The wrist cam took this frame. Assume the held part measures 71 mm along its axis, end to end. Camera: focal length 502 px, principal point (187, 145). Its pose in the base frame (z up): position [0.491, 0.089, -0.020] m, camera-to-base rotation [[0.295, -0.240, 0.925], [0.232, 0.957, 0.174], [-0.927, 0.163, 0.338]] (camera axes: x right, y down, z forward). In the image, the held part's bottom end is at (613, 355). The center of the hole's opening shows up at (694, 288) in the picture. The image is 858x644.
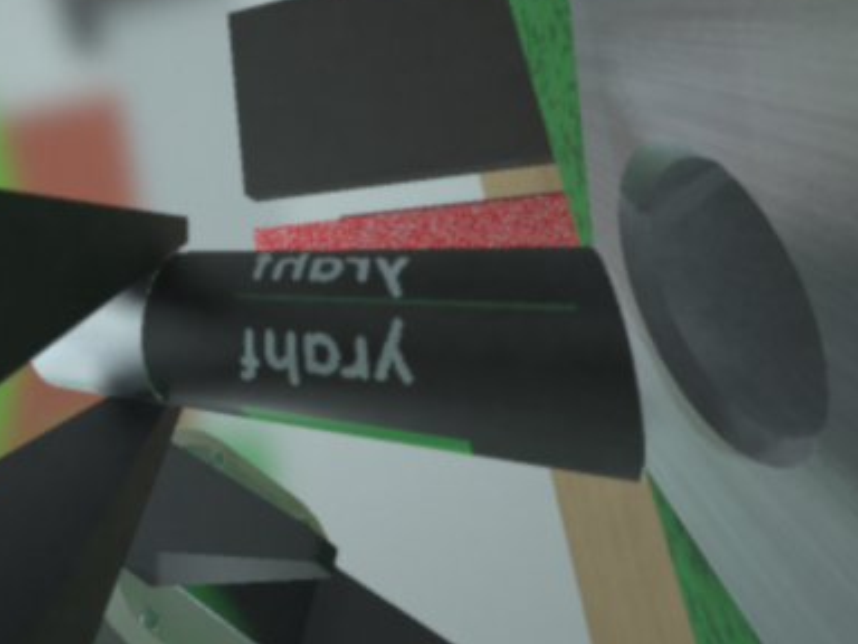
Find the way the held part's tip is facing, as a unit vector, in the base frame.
[-0.18, 0.00, -0.98]

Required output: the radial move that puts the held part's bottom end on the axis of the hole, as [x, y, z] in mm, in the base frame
[-0.6, -7.1, 0.0]

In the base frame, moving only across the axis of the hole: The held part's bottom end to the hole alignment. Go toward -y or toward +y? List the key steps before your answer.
Move toward the bottom of the picture ≈ -5.6 mm, along [-0.55, 0.84, 0.00]
Move away from the viewer ≈ -4.4 mm, along [0.84, 0.55, 0.00]
y: -5.6 × 0.84 + -4.4 × 0.55 = -7.1 mm
=> -y

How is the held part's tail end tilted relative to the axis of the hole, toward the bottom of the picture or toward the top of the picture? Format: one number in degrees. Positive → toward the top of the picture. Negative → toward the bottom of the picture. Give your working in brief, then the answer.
Tip at (613, 355)
50 mm back along its center line: (176, 324)
If it were straight, that would be at (149, 364)
The difference has a component of 38.2 px toward the top of the picture
At about 7.76 px/mm, that's 38.2 / 7.76 = 4.9 mm
Its tail end leans asin(4.9 / 50) = 6° that way, so its tip points toward the bottom of the picture
=> 6

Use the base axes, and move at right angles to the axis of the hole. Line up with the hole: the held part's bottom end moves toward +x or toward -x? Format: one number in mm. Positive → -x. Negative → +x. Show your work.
Move toward the bottom of the picture ≈ -5.6 mm, along [-0.55, 0.84, 0.00]
Move away from the viewer ≈ -4.4 mm, along [0.84, 0.55, 0.00]
x: -5.6 × -0.55 + -4.4 × 0.84 = -0.6 mm
=> 0.6

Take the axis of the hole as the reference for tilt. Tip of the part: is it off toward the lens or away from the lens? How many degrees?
Toward the lens, 8°

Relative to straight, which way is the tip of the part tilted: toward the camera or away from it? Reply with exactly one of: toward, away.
toward

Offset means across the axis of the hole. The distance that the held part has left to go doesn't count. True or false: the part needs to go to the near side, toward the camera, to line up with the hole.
True

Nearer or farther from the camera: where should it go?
nearer

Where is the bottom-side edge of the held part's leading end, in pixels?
(638, 480)

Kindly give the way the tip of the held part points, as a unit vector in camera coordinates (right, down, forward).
[0.86, -0.12, -0.50]

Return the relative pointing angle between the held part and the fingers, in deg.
95°

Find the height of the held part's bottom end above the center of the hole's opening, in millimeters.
6.2 mm

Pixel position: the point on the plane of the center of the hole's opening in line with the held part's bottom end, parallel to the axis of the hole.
(694, 354)

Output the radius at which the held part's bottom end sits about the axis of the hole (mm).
7.2 mm
